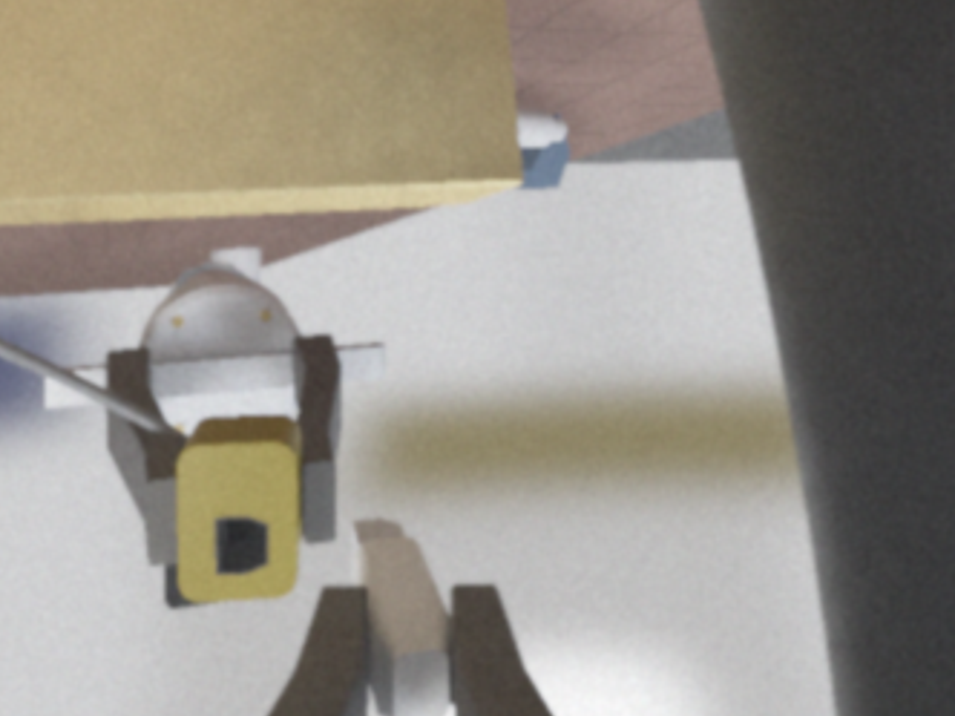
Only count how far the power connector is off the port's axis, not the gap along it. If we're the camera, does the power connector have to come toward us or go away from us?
away from us

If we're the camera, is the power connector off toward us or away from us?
toward us

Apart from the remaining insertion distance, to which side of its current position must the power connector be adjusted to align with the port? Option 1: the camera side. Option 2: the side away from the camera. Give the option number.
2

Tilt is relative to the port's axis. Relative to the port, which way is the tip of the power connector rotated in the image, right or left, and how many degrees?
Left, 6 degrees

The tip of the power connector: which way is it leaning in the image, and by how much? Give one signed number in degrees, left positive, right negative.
6°

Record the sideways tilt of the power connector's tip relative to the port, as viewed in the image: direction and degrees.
Left, 6°

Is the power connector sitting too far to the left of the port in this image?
No

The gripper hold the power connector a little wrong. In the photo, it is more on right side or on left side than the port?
Right side
